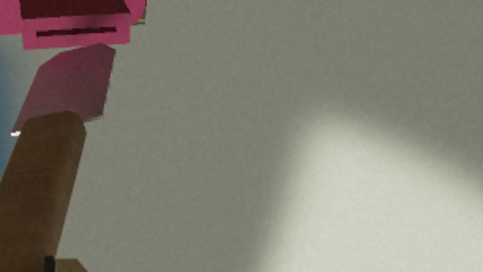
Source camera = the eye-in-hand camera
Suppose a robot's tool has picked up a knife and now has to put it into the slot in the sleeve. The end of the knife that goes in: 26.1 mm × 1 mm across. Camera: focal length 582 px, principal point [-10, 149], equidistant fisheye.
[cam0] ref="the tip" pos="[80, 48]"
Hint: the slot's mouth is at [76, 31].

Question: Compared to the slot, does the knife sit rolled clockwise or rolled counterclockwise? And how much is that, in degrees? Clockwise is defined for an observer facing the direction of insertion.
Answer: counterclockwise, 18 deg

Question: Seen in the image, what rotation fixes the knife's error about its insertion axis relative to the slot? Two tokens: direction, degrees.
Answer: clockwise 18

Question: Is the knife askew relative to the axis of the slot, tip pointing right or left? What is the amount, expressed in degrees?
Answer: right, 15 deg

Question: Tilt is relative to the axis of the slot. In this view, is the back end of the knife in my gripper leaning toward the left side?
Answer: Yes

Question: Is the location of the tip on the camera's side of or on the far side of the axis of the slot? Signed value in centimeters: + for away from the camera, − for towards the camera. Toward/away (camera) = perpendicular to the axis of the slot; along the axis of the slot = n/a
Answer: 0.36

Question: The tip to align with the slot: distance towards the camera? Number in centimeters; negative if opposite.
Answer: 0.36

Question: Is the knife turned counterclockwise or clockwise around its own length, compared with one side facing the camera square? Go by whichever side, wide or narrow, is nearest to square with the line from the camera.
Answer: counterclockwise

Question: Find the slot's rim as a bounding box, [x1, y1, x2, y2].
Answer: [36, 26, 117, 37]

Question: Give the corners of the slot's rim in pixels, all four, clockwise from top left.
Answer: [36, 31], [117, 26], [116, 32], [36, 37]

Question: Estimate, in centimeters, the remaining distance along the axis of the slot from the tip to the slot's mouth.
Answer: 0.54 cm

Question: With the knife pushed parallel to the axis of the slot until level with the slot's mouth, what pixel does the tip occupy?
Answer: [78, 41]

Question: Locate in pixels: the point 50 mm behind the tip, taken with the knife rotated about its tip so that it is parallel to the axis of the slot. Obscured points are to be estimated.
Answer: [105, 137]

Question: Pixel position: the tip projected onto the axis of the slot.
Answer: [78, 38]

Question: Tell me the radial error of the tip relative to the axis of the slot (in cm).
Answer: 0.36 cm
